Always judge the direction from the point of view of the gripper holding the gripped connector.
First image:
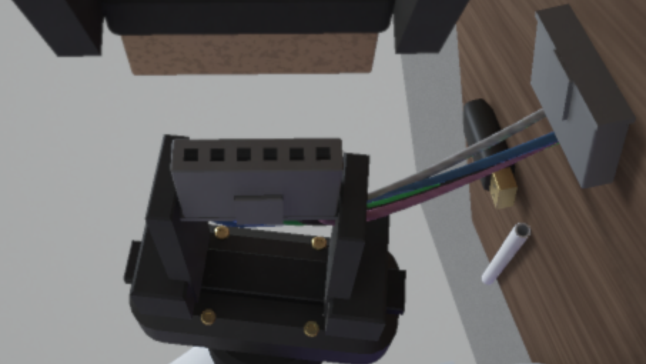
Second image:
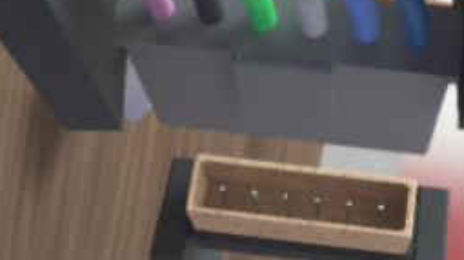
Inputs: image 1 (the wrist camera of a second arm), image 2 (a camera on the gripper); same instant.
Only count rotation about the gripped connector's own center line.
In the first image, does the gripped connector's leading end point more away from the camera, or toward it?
Toward

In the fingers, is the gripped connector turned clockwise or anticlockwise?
Clockwise

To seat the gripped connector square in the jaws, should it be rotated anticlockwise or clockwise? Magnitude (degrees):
7° anticlockwise

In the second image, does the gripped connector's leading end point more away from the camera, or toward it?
Away
